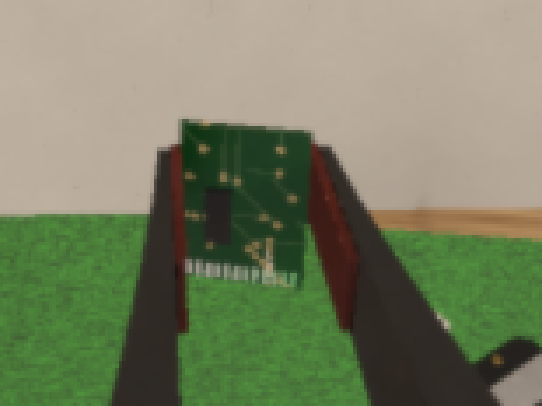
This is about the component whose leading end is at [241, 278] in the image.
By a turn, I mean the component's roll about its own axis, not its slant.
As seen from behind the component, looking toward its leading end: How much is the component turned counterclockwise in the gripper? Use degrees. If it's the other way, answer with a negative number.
-11.3

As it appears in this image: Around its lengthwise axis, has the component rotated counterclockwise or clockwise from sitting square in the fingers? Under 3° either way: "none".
Clockwise

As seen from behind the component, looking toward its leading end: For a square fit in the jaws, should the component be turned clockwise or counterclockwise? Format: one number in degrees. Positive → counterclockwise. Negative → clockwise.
11.3
